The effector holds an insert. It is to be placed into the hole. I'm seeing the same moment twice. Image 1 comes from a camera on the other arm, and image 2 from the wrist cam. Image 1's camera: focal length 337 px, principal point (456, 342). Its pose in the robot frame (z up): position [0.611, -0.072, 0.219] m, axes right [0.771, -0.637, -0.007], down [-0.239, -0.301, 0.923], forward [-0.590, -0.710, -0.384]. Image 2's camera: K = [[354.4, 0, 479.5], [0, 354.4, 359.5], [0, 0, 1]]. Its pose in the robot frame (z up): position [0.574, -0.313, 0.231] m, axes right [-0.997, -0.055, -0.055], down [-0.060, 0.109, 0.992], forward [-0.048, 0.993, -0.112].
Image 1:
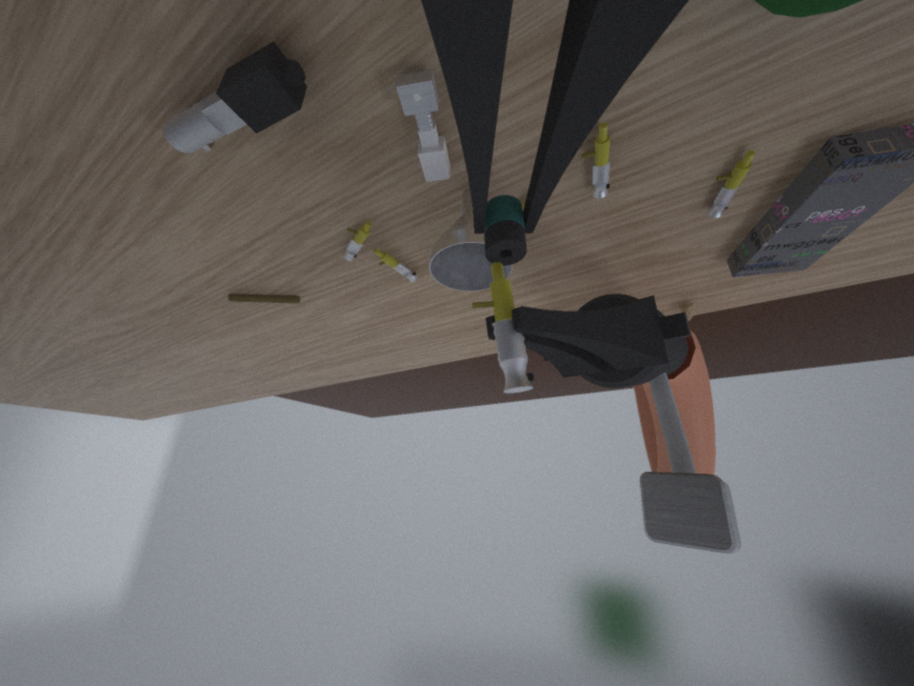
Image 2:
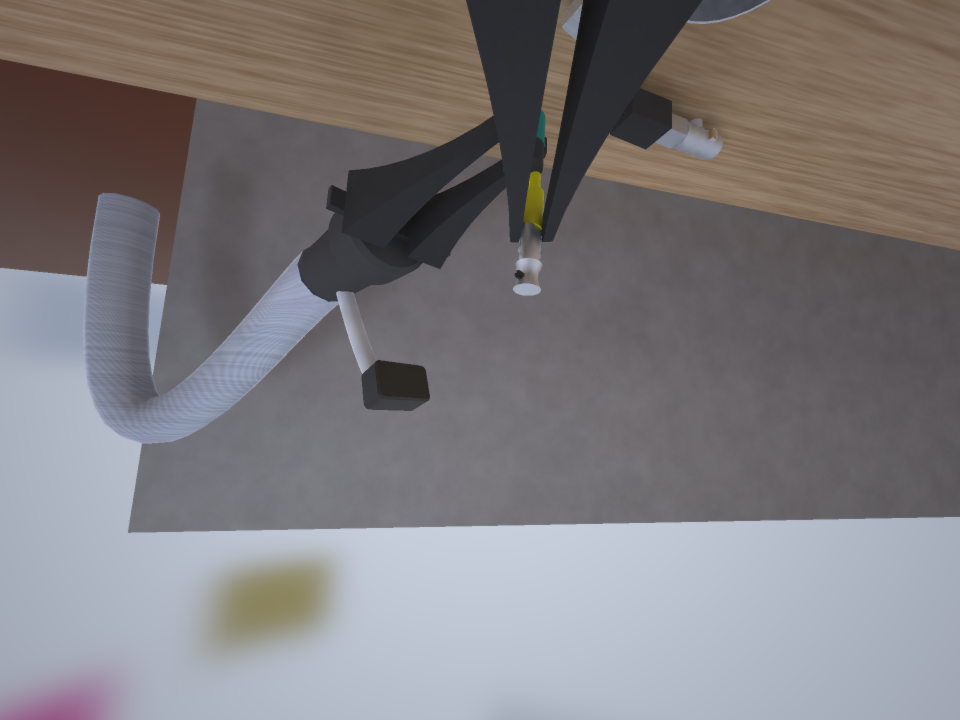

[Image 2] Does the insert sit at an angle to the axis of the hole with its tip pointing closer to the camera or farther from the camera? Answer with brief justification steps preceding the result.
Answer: Tip at (535, 175)
50 mm back along its center line: (527, 282)
If it were straight, that would be at (529, 288)
The difference has a component of 5.0 px closer to the camera
At about 0.85 px/mm, that's 5.0 / 0.85 = 5.9 mm
Its tail end leans asin(5.9 / 50) = 7° that way, so its tip points farther from the camera
=> Farther

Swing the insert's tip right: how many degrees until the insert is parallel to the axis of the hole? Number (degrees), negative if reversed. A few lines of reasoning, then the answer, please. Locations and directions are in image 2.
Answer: Tip at (535, 175)
50 mm back along its center line: (527, 282)
If it were straight, that would be at (529, 288)
The difference has a component of 2.4 px left
At about 2.52 px/mm, that's 2.4 / 2.52 = 1.0 mm
Its tail end leans asin(1.0 / 50) = 1° that way, so its tip points right
=> -1
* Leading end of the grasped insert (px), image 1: (496, 265)
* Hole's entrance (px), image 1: (505, 254)
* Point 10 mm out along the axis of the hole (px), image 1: (507, 274)
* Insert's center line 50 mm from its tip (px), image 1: (516, 382)
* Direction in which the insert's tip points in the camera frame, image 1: [-0.11, -0.94, 0.32]
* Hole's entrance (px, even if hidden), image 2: (522, 169)
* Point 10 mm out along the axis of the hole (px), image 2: (521, 191)
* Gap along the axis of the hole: 2.6 mm
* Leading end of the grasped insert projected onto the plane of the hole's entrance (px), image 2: (535, 169)
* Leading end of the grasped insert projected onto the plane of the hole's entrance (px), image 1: (496, 260)
